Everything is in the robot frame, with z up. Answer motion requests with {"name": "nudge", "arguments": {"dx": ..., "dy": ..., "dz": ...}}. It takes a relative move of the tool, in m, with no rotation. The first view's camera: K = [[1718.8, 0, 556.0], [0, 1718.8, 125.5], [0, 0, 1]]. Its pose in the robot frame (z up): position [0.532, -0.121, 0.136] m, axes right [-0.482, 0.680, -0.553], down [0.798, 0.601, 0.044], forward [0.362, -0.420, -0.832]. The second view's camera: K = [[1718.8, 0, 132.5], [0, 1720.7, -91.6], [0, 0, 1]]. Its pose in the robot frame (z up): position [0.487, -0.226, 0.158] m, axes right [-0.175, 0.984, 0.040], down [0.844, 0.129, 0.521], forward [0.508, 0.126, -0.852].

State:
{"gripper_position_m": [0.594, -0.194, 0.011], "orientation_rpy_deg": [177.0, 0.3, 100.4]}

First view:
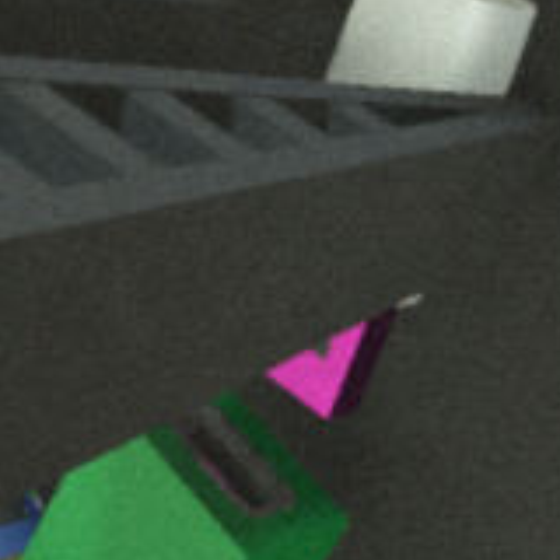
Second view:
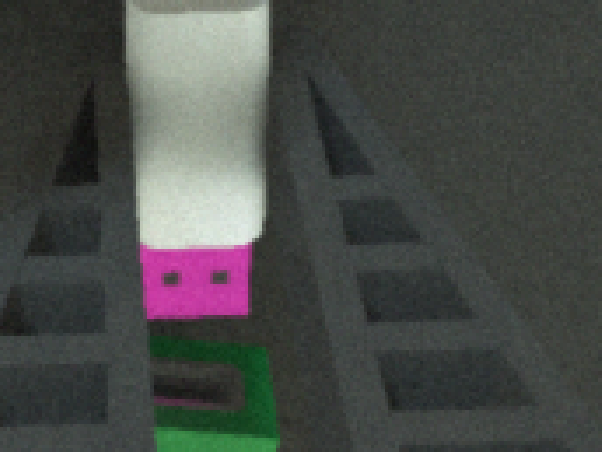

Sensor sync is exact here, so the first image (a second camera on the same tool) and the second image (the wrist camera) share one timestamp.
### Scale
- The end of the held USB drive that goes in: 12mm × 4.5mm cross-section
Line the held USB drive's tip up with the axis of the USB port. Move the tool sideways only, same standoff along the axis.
{"name": "nudge", "arguments": {"dx": 0.000, "dy": 0.000, "dz": 0.004}}
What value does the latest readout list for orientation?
[177.0, 0.3, 100.4]
